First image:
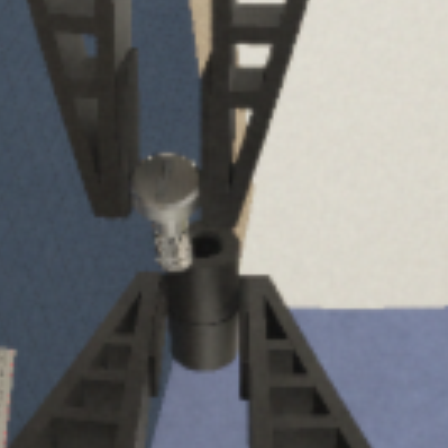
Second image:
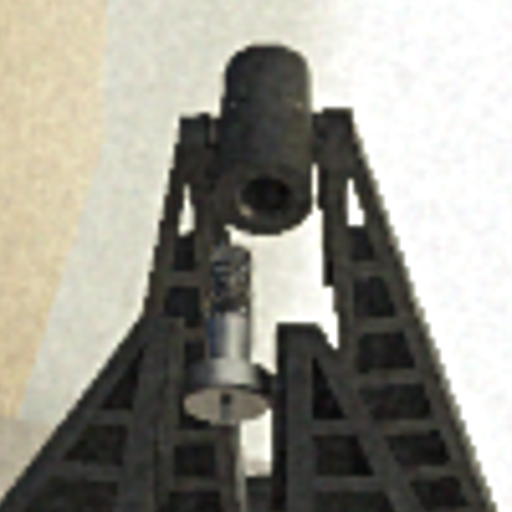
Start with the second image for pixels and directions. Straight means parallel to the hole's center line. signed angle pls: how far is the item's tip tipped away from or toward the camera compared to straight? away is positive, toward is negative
-15.3°

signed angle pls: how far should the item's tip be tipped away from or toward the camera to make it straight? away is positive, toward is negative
+15.3°

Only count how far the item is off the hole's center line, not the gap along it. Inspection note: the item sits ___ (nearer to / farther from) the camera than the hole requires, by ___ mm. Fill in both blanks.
Farther from, 7.8 mm

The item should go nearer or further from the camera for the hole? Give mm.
Nearer, 7.8 mm.

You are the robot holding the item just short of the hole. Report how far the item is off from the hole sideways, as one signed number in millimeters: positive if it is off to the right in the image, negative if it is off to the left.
-3.8 mm

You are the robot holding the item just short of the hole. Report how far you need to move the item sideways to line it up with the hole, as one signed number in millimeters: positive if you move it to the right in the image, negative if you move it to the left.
+3.8 mm

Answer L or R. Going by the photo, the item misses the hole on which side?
L
